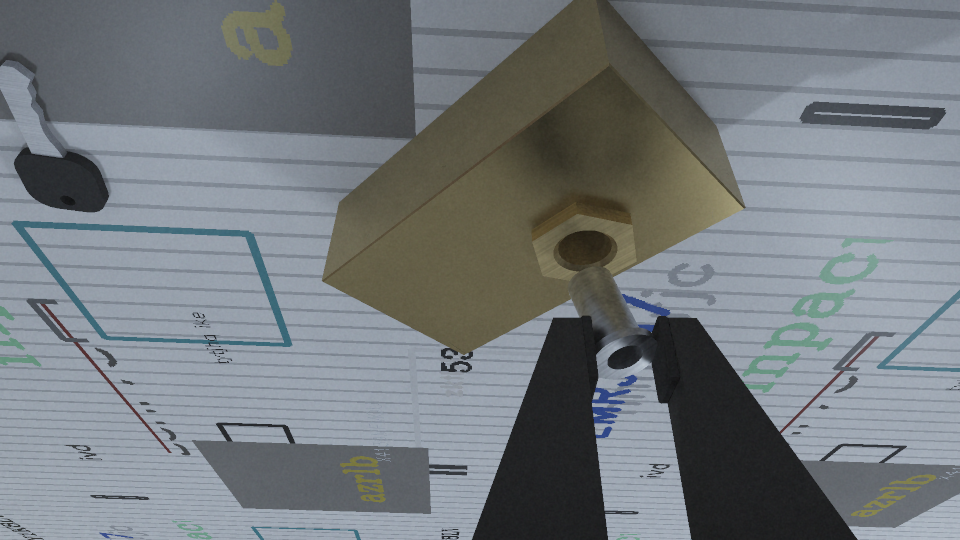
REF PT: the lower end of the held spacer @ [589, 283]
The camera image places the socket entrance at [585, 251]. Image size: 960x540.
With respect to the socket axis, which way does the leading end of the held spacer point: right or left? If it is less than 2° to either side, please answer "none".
left

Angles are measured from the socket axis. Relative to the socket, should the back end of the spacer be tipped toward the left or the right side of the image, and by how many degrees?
Toward the left side, 14 degrees

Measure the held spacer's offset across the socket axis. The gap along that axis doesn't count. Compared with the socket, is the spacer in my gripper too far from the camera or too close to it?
It's too far from the camera.

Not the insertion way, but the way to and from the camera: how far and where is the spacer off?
4.9 mm too far from the camera

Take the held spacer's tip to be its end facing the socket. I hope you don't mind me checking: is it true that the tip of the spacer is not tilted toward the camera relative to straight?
Yes

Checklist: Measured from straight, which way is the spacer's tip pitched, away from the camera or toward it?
The tip is pitched 4° away from the camera.
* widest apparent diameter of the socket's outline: 54 px
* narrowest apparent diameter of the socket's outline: 34 px
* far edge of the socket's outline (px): [587, 268]
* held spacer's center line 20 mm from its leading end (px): [620, 347]
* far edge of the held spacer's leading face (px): [591, 297]
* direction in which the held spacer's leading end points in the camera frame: [-0.21, -0.68, 0.70]
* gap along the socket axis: 5.9 mm
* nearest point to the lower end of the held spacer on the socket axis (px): [587, 270]
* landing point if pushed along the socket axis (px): [587, 264]
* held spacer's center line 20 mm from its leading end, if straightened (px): [598, 354]
